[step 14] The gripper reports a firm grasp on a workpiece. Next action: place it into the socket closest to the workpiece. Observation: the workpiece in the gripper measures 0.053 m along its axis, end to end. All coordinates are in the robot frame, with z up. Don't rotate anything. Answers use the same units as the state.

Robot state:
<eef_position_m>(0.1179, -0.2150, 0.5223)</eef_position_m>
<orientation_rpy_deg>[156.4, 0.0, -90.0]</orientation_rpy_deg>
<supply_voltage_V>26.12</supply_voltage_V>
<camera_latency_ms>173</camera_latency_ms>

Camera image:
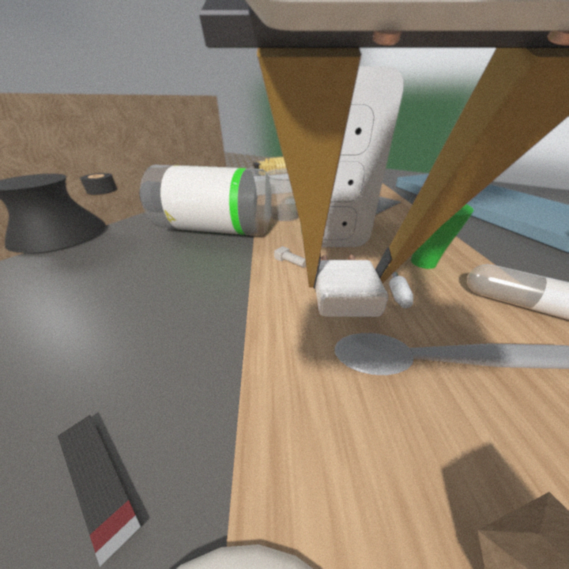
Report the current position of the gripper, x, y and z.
(0.1179, -0.2150, 0.5223)

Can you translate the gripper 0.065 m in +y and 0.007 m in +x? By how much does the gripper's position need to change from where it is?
(0.0070, 0.0650, 0.0000)
